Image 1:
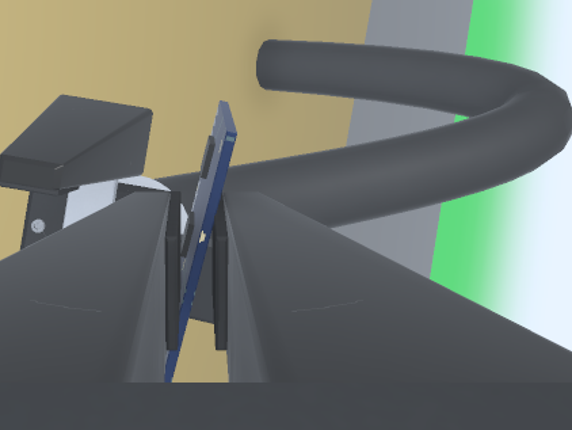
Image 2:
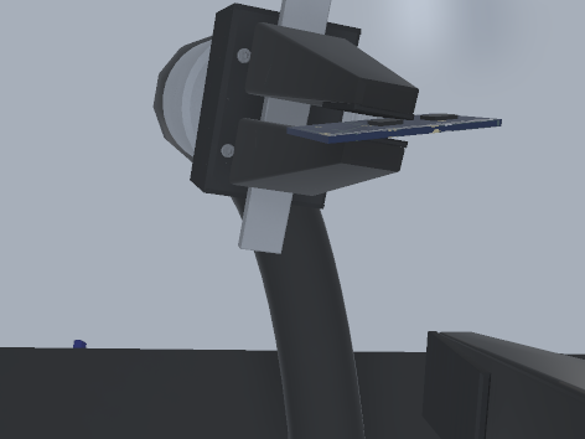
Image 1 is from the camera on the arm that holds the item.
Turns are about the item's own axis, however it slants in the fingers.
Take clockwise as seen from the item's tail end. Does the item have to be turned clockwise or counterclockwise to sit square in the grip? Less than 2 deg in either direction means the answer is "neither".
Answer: counterclockwise
